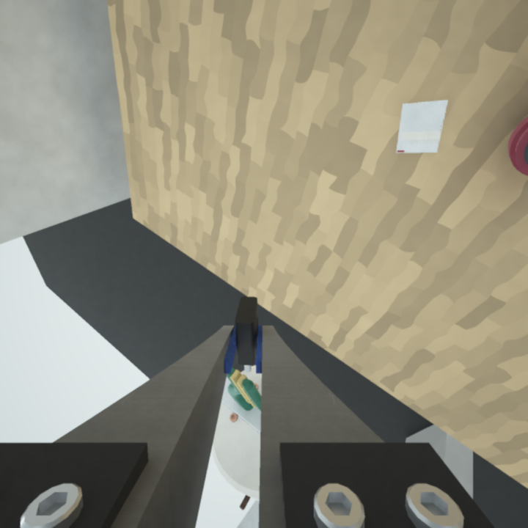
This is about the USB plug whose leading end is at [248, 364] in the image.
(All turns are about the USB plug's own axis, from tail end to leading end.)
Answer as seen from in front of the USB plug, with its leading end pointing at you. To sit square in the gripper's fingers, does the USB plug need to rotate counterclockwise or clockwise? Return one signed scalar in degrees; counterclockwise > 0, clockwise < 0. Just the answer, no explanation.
-4
